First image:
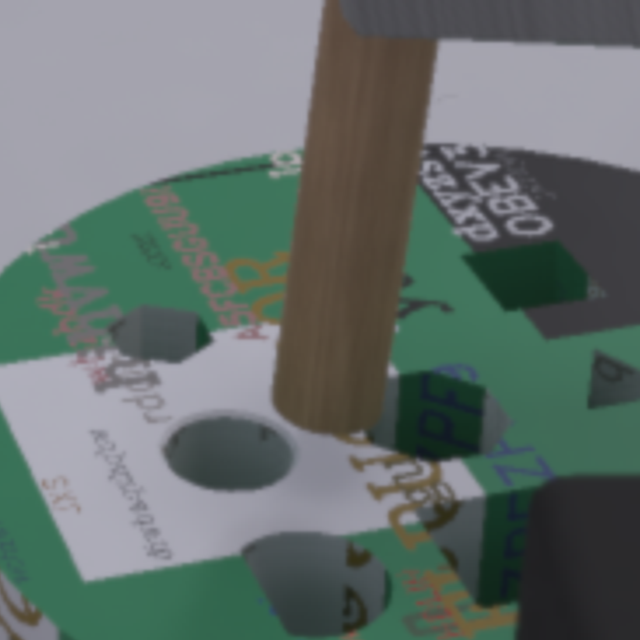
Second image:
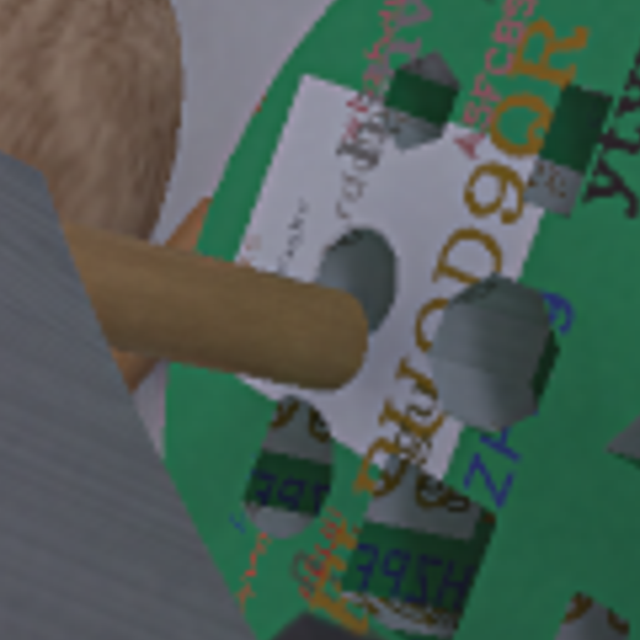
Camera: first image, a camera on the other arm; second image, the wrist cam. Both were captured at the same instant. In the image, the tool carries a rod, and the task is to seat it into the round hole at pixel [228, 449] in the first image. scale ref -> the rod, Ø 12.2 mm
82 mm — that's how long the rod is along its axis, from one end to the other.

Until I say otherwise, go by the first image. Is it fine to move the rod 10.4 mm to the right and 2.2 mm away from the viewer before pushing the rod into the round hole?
Not yet. That move goes the wrong way. Swing the rod's tail end 4° to the left, pivoting on its tip. Shift the rod 10.4 mm to the left and 2.2 mm away from the viewer. Then slide it straight in.
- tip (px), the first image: (326, 403)
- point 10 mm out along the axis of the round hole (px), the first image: (232, 374)
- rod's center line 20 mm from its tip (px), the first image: (348, 245)
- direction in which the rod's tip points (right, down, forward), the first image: [-0.07, 0.90, 0.42]
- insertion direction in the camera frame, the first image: [0.00, 0.90, 0.43]
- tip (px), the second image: (328, 340)
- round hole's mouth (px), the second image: (351, 284)
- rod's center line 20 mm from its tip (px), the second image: (203, 311)
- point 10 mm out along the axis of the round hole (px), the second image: (291, 267)
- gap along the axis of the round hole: 8.5 mm
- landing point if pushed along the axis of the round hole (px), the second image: (380, 354)
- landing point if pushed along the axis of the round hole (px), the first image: (322, 468)
